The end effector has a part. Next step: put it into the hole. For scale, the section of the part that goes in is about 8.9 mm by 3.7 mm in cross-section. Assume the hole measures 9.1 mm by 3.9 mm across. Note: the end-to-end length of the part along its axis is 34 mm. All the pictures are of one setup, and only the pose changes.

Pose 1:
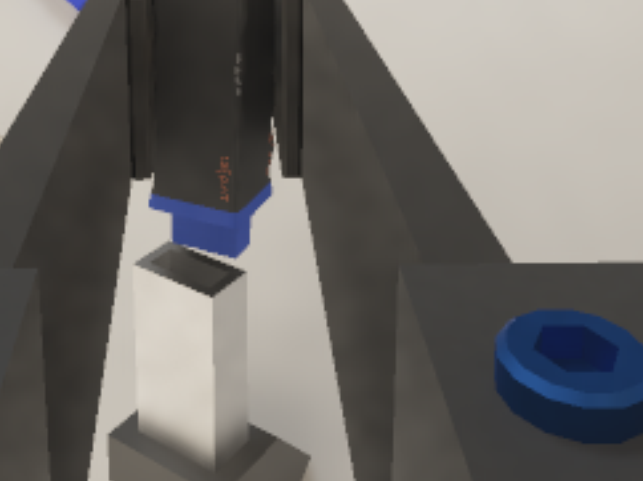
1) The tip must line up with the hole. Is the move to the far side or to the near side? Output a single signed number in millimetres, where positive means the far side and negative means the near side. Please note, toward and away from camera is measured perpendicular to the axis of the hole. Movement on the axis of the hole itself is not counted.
-3.6
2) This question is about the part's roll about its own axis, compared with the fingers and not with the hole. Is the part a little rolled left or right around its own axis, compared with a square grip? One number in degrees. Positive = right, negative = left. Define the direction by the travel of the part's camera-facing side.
-25
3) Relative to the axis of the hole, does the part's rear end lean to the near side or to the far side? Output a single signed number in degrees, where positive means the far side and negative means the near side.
2
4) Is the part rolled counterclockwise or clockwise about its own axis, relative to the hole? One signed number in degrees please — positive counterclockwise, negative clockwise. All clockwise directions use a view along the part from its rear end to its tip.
12
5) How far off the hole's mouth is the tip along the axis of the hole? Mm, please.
0.9 mm

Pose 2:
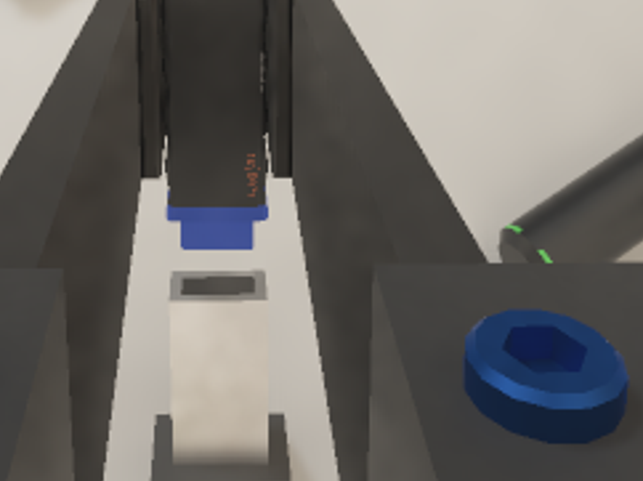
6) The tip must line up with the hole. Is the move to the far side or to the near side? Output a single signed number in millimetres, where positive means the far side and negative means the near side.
0.0
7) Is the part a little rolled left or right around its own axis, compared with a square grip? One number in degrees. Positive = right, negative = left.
0
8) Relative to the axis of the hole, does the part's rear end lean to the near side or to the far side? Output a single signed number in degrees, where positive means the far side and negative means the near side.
0
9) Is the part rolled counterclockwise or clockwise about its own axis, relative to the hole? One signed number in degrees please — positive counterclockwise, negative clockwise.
0
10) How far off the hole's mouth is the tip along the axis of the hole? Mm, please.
5.9 mm

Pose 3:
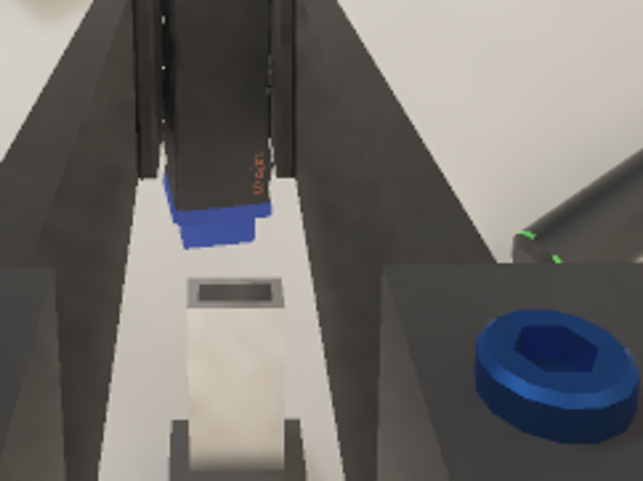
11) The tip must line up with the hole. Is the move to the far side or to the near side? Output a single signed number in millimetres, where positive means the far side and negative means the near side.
-1.4
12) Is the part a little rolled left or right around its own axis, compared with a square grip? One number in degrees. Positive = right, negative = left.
10
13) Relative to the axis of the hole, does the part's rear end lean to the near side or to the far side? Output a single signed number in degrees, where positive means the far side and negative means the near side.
-4
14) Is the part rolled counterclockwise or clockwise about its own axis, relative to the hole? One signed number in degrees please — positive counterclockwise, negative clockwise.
10
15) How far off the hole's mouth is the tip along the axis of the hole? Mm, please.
6.7 mm

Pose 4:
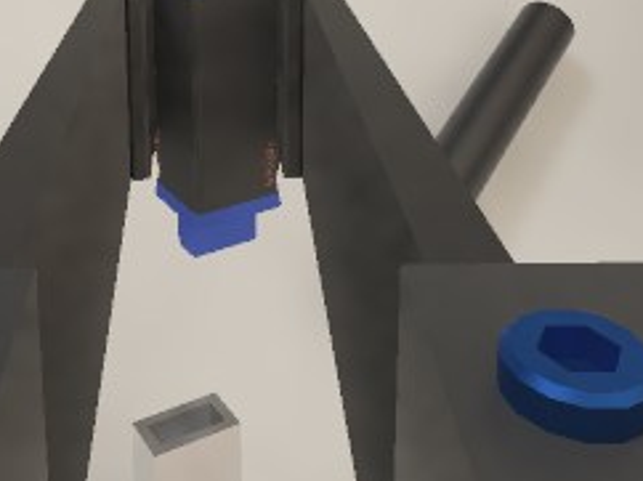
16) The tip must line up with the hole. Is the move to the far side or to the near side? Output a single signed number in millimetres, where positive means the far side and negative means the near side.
-2.4
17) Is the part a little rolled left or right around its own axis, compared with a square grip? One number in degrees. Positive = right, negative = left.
30
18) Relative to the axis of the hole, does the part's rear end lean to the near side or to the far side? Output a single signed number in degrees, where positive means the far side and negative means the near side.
0
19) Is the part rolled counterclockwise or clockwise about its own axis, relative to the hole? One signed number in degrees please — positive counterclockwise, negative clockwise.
1
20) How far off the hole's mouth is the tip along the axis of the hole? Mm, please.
23.6 mm

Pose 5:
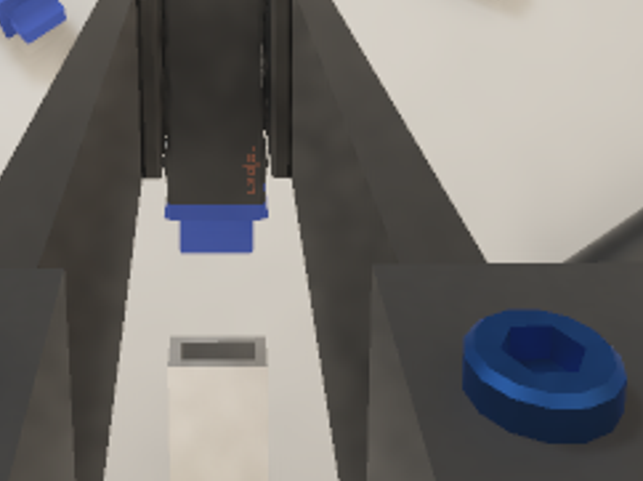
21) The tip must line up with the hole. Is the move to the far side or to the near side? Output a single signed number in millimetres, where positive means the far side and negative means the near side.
-0.1
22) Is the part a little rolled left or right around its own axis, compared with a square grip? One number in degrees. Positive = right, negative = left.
-1
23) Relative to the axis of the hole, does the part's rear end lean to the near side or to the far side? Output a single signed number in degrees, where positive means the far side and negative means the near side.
0
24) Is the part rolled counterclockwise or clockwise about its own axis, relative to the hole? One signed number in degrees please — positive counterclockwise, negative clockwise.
0
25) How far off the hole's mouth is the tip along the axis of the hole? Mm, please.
13.5 mm

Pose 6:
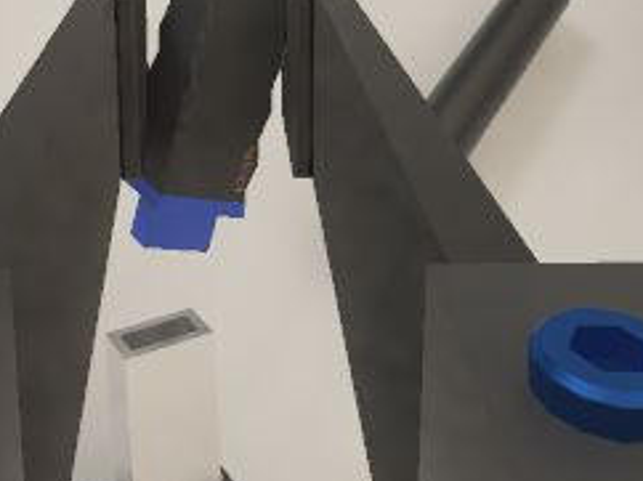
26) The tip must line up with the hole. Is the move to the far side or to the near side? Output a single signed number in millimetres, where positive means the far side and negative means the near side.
4.7
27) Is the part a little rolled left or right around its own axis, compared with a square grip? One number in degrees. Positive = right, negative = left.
28
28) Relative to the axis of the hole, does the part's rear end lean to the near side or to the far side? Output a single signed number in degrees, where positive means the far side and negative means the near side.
6
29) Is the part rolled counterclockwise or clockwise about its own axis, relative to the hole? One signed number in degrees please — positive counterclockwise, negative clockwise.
0
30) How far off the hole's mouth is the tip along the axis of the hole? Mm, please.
14.0 mm
